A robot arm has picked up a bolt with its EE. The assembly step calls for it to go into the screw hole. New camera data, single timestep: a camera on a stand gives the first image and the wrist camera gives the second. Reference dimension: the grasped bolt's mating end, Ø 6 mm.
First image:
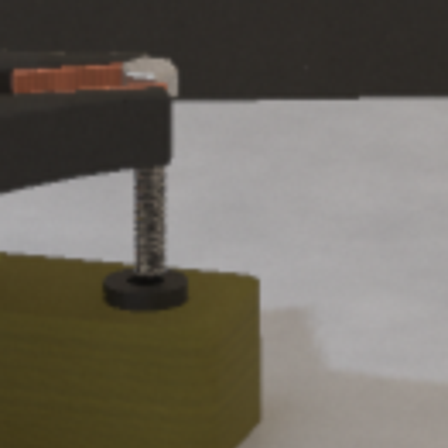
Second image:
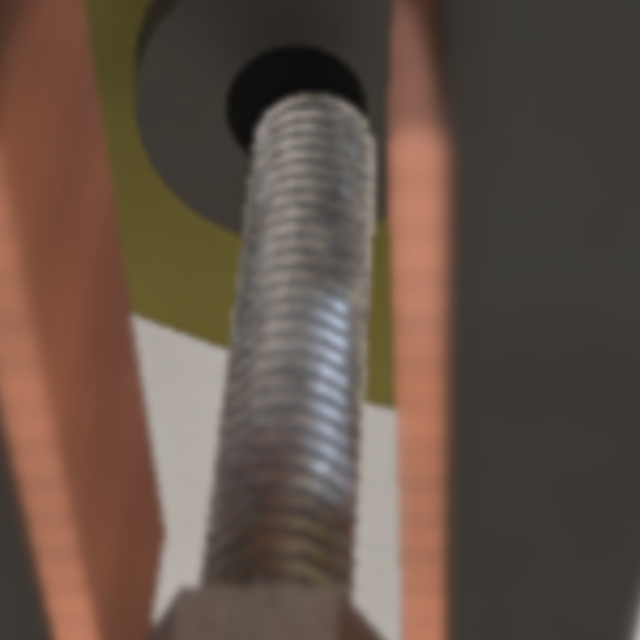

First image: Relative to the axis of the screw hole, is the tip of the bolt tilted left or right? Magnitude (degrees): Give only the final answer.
1 deg left
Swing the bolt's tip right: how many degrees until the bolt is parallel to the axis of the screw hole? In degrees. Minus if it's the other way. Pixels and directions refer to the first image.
1
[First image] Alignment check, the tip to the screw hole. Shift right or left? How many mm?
0.8 mm left
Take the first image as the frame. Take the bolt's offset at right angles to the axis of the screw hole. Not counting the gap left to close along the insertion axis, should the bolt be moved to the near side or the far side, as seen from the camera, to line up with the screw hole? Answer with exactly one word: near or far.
near
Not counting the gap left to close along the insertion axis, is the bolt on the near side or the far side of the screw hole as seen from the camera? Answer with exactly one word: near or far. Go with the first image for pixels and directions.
far
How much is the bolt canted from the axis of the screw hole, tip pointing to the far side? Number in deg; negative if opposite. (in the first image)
6
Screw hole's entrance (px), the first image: [145, 280]
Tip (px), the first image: [150, 270]
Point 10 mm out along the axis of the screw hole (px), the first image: [144, 227]
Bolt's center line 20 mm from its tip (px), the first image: [149, 169]
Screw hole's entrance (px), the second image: [296, 110]
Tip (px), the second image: [316, 143]
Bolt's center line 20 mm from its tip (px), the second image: [292, 407]
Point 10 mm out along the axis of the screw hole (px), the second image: [308, 227]
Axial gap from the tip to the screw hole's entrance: 1.5 mm
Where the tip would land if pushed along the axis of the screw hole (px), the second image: [314, 127]
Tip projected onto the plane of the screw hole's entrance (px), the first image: [150, 278]
